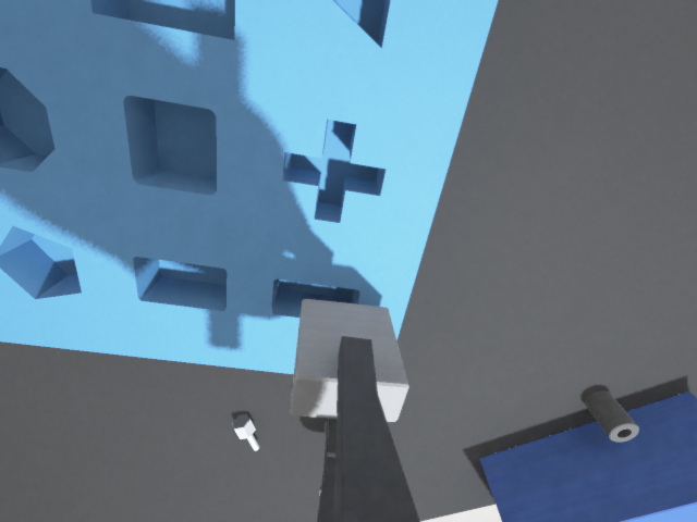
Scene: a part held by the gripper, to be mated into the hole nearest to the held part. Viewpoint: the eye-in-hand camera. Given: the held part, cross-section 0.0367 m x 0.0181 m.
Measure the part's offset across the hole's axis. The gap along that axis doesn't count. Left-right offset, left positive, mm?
-12.6 mm
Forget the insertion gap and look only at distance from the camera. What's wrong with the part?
Too far from the camera.
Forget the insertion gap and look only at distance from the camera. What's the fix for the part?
Move it toward the camera.
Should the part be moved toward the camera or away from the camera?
toward the camera
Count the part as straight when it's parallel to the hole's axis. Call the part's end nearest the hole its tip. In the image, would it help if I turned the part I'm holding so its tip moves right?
Yes
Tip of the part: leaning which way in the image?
Left
